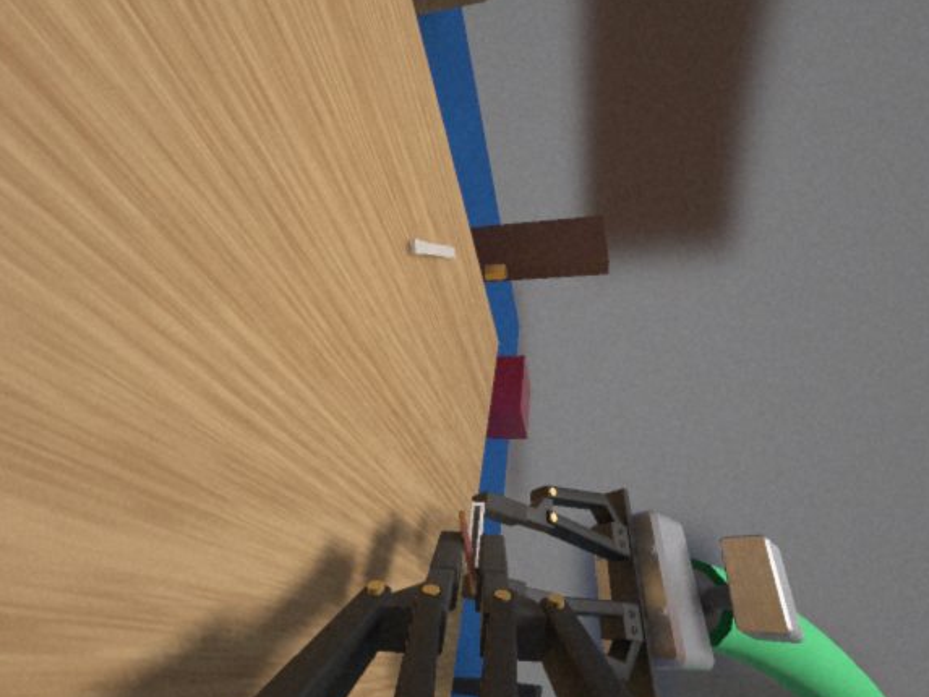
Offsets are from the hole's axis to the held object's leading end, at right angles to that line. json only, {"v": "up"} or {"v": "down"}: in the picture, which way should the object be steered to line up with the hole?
{"v": "up"}

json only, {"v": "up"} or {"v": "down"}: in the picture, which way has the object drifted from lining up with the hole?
{"v": "down"}

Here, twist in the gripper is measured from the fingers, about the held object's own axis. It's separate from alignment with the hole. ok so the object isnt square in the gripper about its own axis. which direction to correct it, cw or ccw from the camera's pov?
cw

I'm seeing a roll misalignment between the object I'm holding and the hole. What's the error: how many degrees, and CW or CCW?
19° CCW

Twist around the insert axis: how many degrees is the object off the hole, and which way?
19°, counterclockwise

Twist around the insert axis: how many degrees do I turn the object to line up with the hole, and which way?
19°, clockwise

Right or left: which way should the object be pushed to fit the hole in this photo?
It should be pushed to the right.

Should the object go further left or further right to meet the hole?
right

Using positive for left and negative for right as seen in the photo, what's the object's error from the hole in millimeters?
+2 mm
